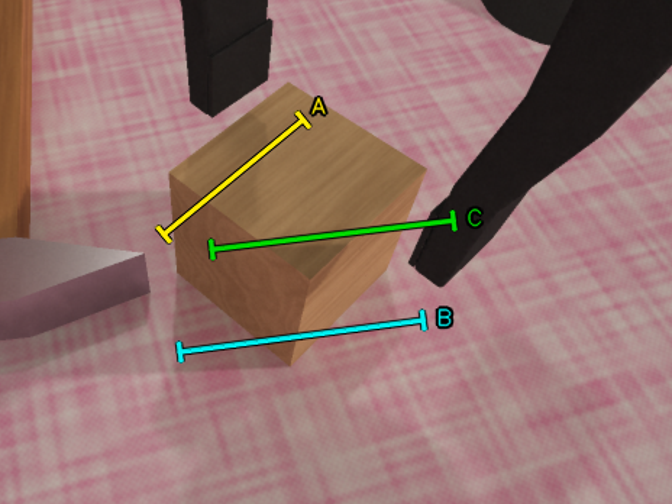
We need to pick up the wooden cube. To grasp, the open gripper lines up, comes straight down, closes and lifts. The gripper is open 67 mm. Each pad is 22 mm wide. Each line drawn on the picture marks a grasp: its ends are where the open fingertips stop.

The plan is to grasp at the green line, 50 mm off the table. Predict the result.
It slips out as the fingers close.
